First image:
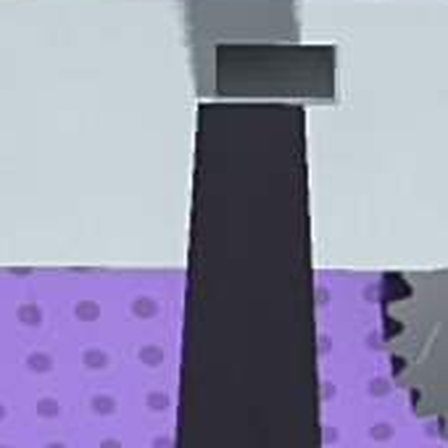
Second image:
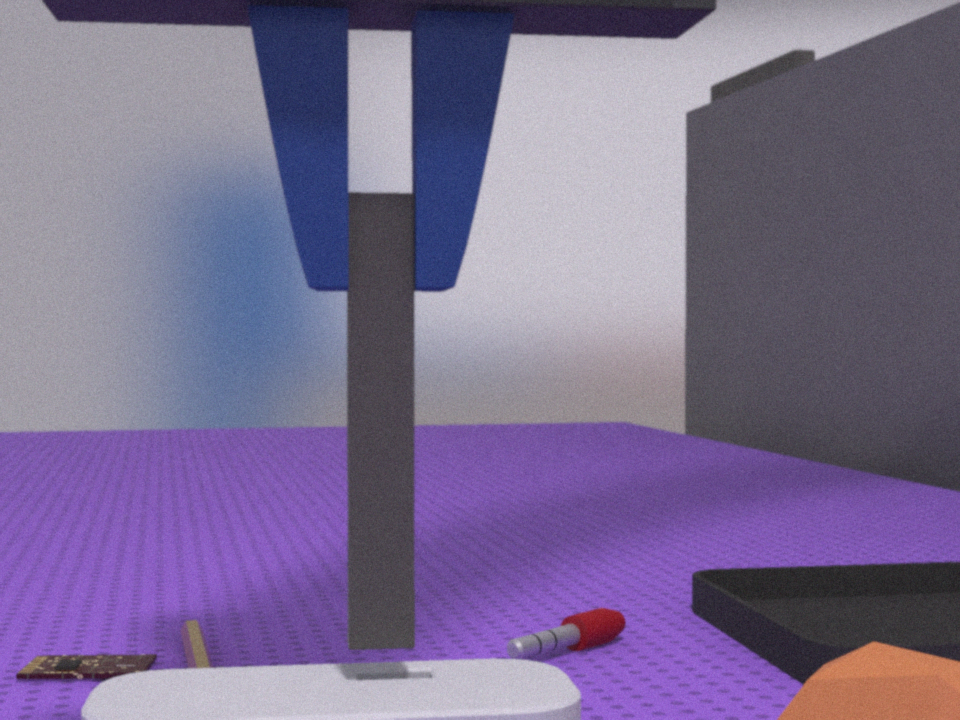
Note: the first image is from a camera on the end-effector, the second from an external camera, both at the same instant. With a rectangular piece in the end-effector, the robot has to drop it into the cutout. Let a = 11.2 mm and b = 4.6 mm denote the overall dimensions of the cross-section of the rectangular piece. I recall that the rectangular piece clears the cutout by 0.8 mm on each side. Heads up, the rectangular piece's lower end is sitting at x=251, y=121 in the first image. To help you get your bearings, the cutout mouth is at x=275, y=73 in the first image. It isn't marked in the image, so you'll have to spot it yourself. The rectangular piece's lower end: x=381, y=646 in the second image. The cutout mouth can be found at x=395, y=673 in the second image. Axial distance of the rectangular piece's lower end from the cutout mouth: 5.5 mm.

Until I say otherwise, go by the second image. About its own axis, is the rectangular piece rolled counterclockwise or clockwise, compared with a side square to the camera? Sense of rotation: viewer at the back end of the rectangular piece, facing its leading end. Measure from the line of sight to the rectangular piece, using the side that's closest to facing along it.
counterclockwise

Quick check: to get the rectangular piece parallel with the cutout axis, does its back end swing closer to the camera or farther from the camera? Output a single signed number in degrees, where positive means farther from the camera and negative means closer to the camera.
0

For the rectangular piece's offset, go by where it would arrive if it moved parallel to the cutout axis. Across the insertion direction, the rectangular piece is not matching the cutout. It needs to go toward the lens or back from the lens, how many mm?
Back from the lens, 3.2 mm.

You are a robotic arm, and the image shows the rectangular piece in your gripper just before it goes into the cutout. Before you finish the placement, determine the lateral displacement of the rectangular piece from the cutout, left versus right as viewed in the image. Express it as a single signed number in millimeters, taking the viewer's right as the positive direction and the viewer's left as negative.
-2.4 mm

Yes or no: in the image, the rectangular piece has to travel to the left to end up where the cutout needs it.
No

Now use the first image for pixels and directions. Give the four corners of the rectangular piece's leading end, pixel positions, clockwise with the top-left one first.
x=197, y=101, x=304, y=102, x=303, y=142, x=198, y=140

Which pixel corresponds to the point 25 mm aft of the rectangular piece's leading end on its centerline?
x=250, y=242

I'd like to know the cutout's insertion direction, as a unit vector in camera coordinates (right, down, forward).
[-0.02, -0.61, 0.79]

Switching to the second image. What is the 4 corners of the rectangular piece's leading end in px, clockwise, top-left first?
x=347, y=644, x=412, y=642, x=414, y=648, x=348, y=650

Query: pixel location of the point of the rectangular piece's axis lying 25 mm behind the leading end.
x=380, y=500

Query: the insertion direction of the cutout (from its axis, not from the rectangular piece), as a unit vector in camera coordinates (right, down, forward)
[0.00, 1.00, 0.03]

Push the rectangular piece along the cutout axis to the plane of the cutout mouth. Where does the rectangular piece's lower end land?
x=381, y=678

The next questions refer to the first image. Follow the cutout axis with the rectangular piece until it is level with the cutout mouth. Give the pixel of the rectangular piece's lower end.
x=251, y=98

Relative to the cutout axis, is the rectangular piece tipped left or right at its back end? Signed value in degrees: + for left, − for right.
0

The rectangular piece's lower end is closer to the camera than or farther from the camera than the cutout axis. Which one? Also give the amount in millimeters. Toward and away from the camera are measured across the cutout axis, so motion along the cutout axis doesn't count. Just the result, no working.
2.9 mm farther

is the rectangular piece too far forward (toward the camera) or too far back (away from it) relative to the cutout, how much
too far back, 2.9 mm
